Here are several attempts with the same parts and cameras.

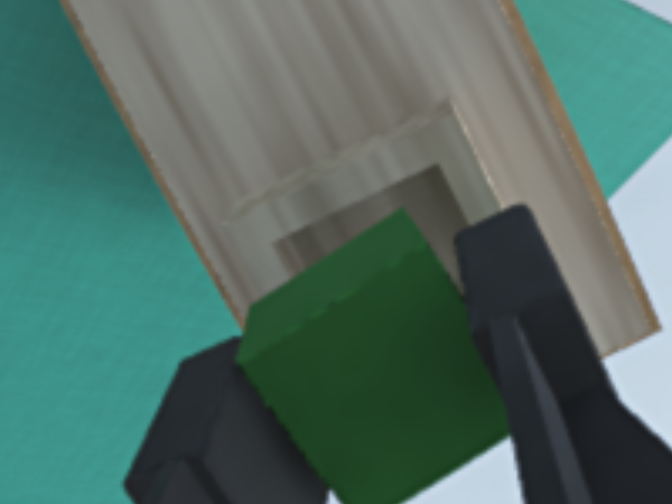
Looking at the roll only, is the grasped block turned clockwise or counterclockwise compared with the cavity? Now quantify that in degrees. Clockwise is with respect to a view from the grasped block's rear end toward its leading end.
Counterclockwise, 6°

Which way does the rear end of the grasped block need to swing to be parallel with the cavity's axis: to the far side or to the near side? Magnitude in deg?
Far side, 8°

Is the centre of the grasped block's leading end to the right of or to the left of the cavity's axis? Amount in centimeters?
Left, 0.29 cm

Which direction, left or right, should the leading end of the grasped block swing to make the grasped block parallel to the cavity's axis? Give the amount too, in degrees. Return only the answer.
Right, 5°

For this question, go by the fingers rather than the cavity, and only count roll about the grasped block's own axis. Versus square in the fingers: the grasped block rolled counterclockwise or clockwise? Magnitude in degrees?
Counterclockwise, 6°

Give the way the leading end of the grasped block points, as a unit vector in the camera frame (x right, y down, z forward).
[-0.07, -0.07, 0.99]

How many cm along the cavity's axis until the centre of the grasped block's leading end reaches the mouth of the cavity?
1.05 cm

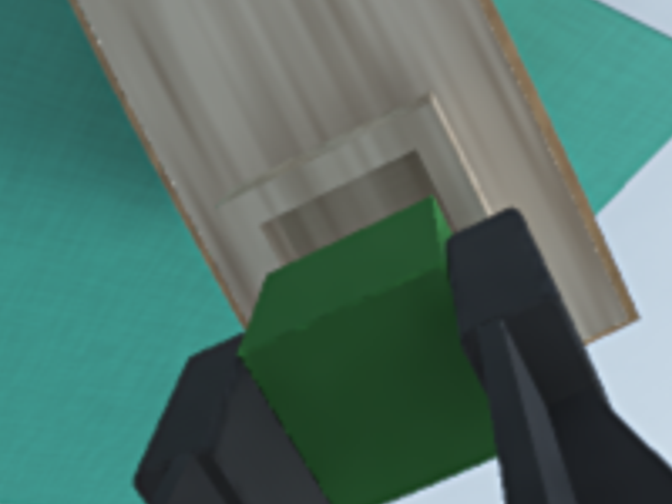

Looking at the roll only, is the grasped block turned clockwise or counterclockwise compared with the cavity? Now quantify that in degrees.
0°

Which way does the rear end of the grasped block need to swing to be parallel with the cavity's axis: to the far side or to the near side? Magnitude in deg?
Near side, 2°

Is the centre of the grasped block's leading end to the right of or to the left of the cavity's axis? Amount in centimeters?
Right, 0.31 cm

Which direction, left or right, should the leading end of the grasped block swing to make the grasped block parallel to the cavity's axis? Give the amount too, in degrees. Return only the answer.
Right, 2°

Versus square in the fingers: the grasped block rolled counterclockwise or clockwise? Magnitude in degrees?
0°

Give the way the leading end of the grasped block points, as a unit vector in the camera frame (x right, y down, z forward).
[0.02, -0.21, 0.98]

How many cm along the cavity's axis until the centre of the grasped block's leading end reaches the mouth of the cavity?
1.92 cm

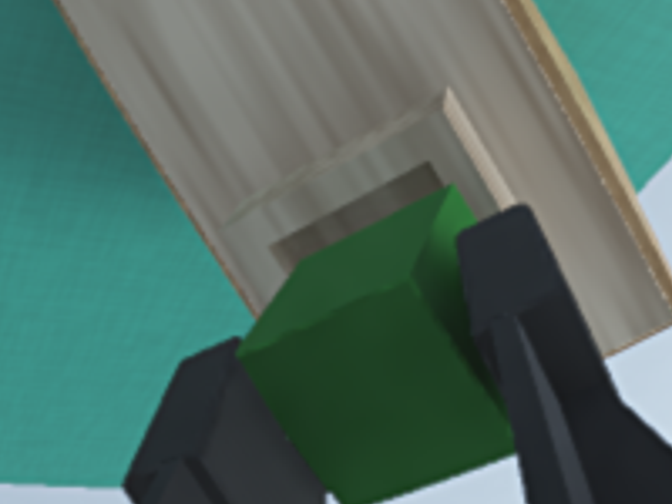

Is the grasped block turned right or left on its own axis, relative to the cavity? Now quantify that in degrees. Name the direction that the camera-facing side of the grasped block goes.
Left, 1°

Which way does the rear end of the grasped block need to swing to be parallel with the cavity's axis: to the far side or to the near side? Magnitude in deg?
Near side, 5°

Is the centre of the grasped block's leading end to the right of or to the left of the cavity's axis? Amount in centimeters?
Right, 0.48 cm

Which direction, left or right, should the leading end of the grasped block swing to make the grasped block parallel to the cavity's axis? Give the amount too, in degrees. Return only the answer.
Left, 6°

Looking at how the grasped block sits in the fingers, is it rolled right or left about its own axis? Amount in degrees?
Left, 5°

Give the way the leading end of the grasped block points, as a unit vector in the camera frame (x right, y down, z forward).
[0.25, -0.32, 0.91]

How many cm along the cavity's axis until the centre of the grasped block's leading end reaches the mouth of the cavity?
0.78 cm

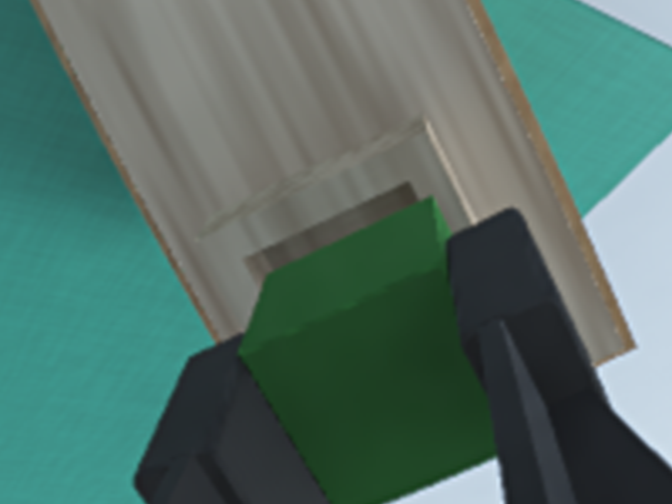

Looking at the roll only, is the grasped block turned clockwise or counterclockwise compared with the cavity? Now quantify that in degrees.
Counterclockwise, 1°

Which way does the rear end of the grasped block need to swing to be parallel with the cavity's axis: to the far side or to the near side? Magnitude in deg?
0°

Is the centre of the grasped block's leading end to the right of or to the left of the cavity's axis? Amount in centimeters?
Right, 0.37 cm

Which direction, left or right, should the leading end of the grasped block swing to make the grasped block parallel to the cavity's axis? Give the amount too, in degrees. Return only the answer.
0°

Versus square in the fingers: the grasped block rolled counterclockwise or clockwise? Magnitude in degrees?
0°

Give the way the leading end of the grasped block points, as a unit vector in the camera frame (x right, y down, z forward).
[0.02, -0.21, 0.98]

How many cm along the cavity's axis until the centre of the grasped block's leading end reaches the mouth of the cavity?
0.95 cm

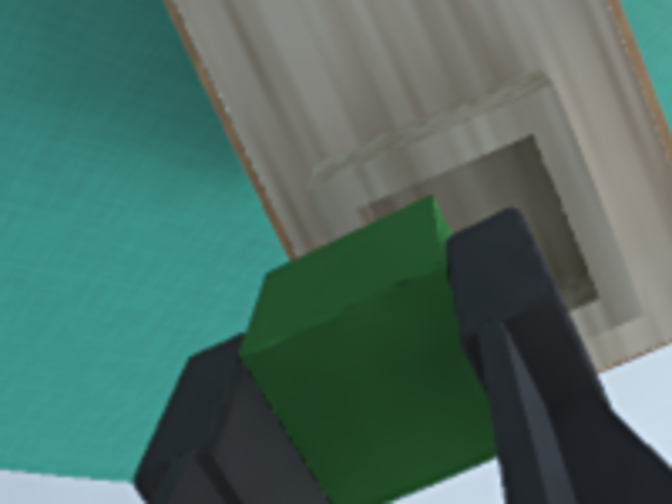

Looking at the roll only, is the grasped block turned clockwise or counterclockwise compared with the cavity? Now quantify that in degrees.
Counterclockwise, 3°

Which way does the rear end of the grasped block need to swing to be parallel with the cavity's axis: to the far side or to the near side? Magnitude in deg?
0°

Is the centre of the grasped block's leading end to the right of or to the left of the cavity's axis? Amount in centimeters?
Left, 1.44 cm

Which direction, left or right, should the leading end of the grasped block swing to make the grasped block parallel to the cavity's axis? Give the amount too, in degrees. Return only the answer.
Right, 1°

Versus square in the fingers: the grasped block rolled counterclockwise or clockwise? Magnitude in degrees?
0°

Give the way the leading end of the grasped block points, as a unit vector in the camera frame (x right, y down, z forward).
[0.01, -0.22, 0.98]

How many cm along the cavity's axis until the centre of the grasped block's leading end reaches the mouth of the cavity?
0.76 cm

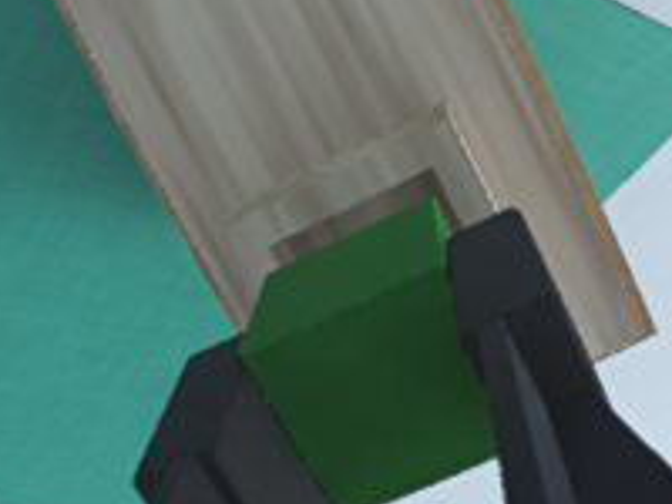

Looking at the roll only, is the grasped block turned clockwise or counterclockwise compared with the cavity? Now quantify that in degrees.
0°

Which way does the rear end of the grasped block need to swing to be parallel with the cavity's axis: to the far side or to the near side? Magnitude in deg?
0°

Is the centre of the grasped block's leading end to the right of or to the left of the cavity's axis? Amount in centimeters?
0.00 cm

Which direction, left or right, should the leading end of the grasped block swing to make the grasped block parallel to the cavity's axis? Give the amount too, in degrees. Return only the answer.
0°

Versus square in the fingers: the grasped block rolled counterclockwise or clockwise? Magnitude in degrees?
0°

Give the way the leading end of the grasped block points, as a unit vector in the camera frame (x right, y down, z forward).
[0.02, -0.21, 0.98]

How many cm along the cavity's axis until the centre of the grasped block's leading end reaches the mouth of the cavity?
1.07 cm

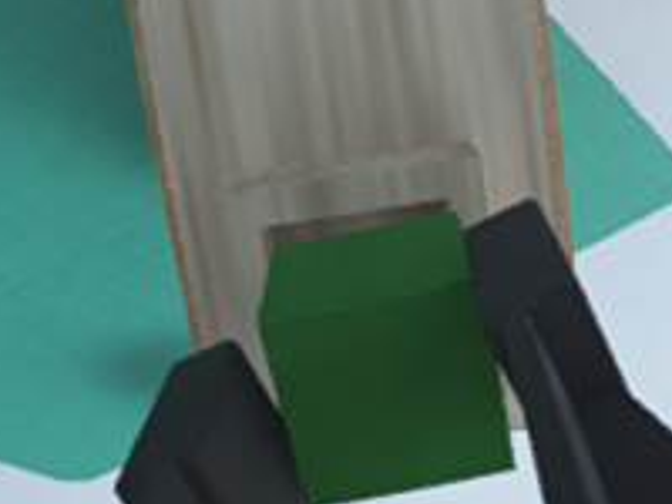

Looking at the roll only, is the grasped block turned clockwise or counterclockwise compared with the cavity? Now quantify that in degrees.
Counterclockwise, 3°

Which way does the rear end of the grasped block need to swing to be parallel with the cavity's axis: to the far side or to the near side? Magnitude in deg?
0°

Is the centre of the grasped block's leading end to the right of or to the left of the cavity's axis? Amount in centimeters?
Right, 0.19 cm

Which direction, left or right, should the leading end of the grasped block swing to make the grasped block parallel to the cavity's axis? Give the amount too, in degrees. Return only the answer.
Left, 1°

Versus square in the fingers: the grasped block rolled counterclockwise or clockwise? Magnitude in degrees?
Clockwise, 15°

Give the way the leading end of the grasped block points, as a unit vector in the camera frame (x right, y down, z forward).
[-0.03, -0.20, 0.98]

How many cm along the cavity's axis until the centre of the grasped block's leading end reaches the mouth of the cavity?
0.73 cm
